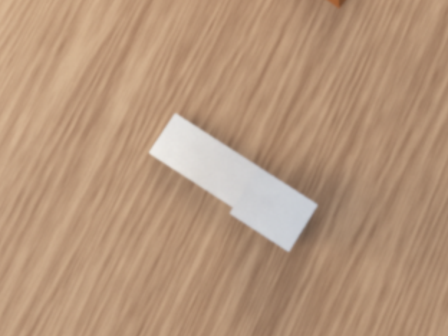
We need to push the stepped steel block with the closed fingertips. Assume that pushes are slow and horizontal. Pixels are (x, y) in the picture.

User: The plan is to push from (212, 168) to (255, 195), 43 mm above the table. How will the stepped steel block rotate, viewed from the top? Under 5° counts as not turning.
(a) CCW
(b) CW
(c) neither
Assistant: c
